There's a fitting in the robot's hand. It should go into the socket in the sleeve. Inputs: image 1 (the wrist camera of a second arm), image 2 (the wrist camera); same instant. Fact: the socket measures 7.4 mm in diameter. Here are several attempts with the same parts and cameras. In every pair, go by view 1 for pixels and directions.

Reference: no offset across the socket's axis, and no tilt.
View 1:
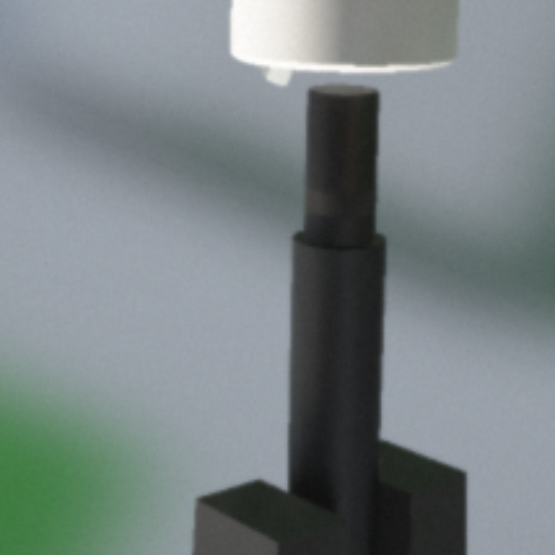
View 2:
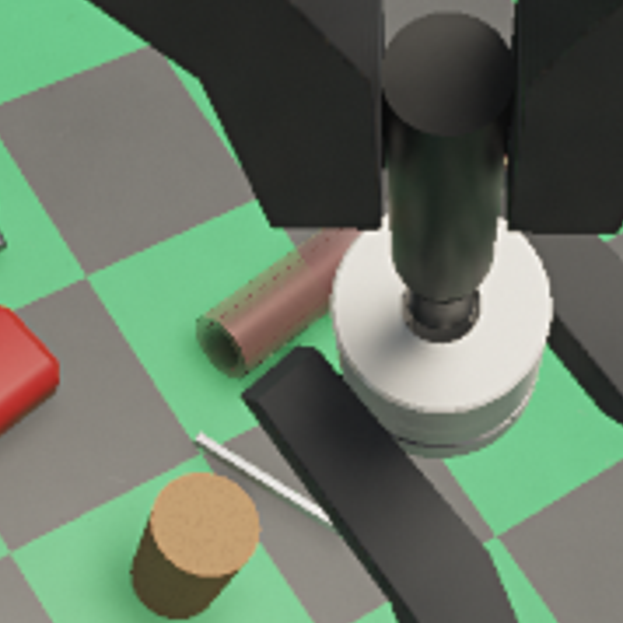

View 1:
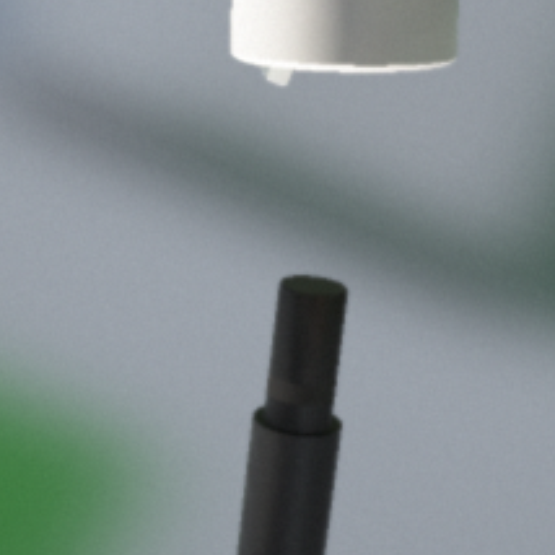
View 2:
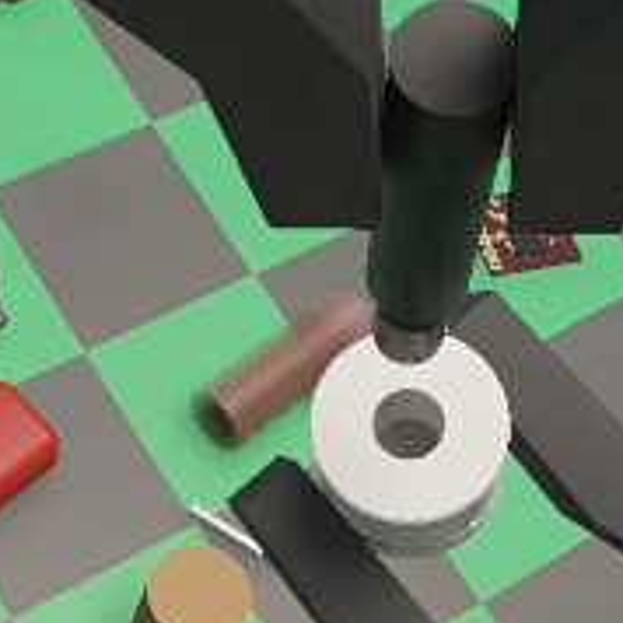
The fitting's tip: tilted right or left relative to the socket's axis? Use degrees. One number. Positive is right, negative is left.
5
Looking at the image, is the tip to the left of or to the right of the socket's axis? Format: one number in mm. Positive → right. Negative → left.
-2
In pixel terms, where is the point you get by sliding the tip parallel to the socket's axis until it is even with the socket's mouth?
(319, 54)

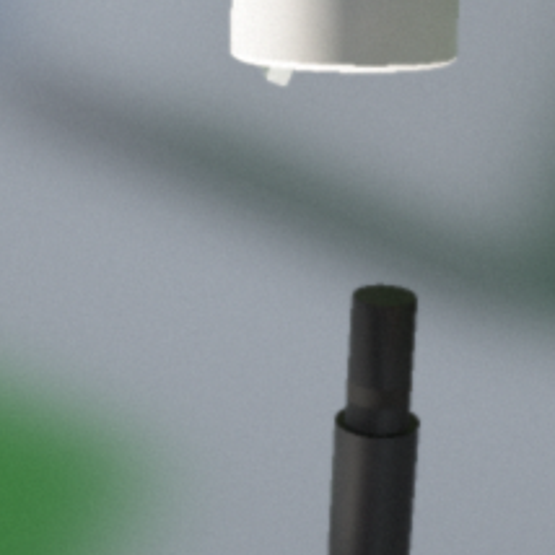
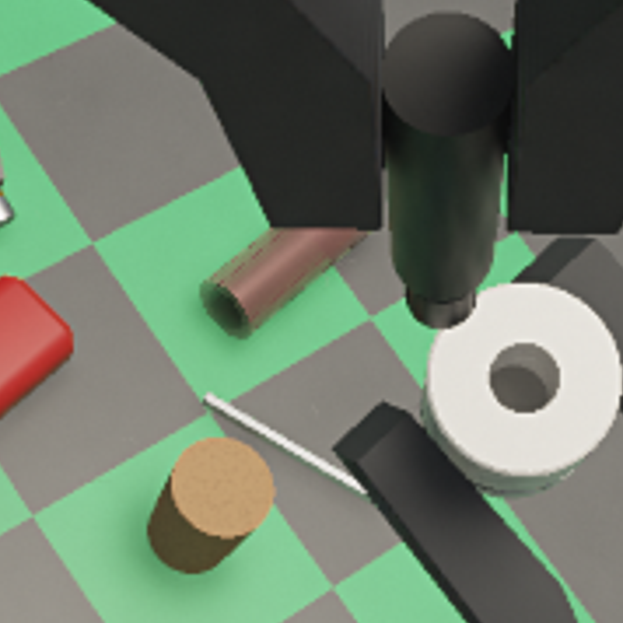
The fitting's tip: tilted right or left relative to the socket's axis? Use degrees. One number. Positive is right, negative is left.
1
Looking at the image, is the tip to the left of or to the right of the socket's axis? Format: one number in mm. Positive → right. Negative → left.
4
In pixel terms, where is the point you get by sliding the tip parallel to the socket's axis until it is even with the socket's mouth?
(392, 48)

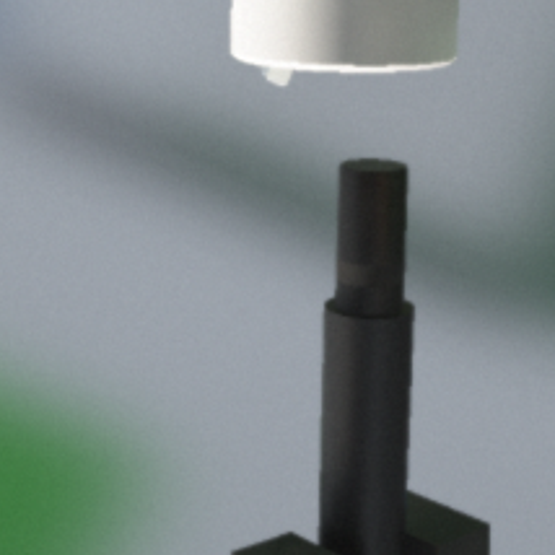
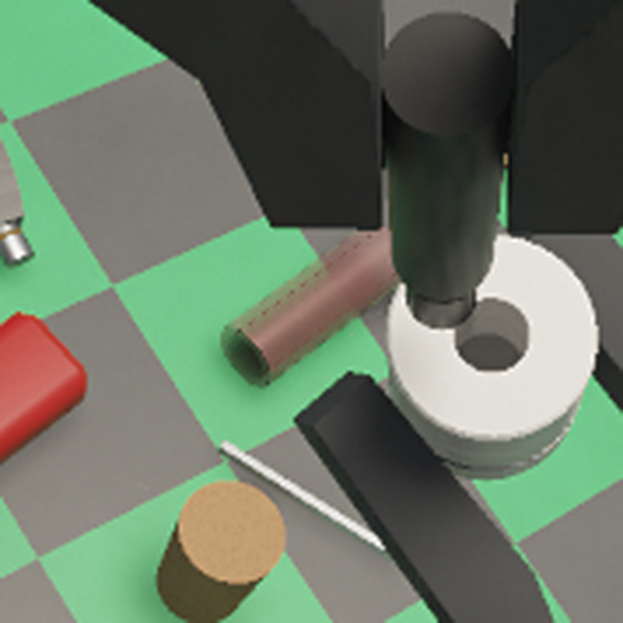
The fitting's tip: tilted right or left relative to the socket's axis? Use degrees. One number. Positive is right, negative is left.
0
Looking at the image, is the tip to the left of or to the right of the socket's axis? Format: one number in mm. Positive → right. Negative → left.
3
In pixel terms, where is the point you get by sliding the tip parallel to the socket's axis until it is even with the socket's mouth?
(377, 53)

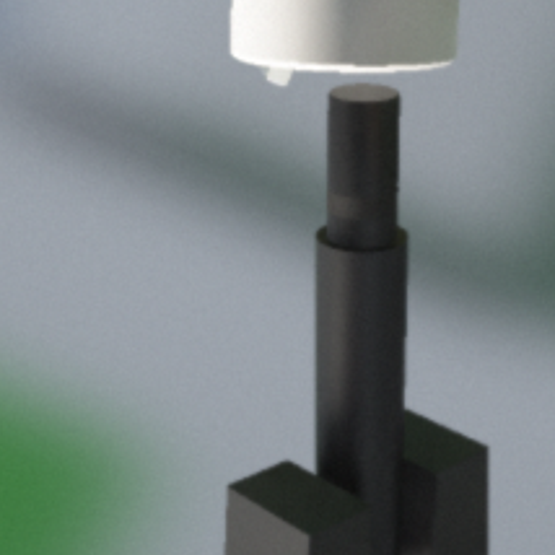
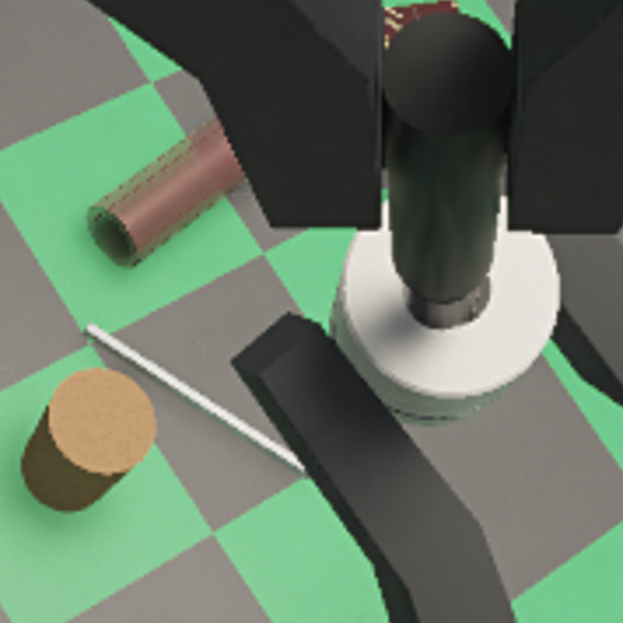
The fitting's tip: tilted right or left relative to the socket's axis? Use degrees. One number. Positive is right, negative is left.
-1
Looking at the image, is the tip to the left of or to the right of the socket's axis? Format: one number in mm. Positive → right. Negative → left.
2
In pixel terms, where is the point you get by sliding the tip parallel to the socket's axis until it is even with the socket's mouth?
(365, 58)
